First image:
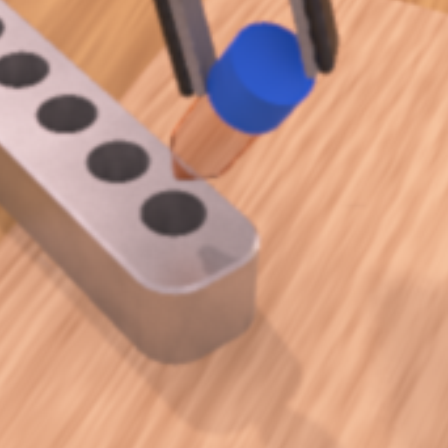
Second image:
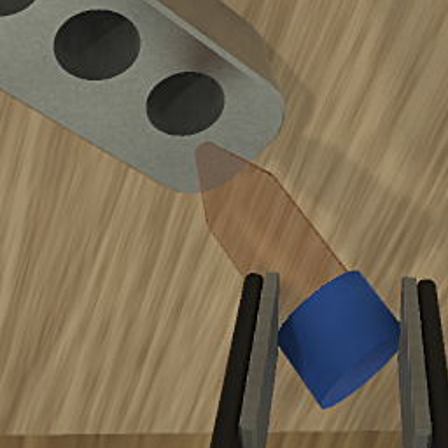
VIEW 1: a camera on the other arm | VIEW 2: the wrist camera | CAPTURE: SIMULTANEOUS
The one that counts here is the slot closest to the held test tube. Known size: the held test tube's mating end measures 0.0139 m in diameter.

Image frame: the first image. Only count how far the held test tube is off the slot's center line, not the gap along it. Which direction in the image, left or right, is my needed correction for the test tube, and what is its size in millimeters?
Left, 1 mm
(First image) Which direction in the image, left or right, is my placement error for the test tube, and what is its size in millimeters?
Right, 1 mm
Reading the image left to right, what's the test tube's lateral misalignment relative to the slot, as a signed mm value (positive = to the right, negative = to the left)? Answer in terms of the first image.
+1 mm
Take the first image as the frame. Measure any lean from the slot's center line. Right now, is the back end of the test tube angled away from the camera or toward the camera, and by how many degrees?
Toward the camera, 21 degrees
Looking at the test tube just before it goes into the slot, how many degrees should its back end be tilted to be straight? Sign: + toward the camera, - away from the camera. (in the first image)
-21°
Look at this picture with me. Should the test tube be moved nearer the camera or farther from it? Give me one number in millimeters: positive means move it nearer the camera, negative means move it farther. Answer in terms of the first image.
-1 mm
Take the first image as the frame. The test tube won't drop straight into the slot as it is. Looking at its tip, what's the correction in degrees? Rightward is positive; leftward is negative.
+21°
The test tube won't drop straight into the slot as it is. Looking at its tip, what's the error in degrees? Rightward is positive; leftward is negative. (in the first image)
-21°
